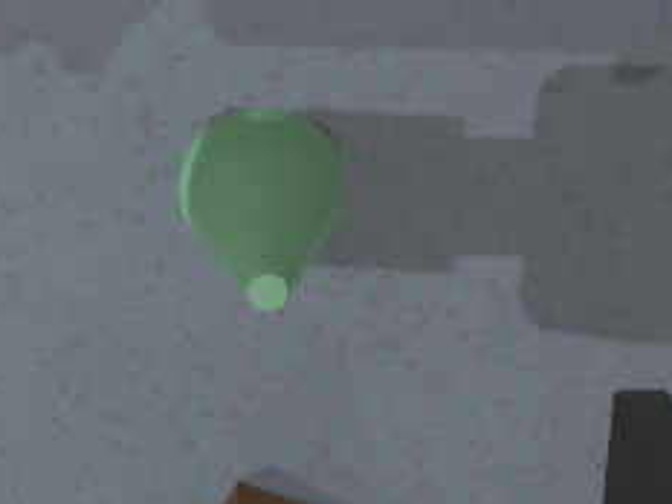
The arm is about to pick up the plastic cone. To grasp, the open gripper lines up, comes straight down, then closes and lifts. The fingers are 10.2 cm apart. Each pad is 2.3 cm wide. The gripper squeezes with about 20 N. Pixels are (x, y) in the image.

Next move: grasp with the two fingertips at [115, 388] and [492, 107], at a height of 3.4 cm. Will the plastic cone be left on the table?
No
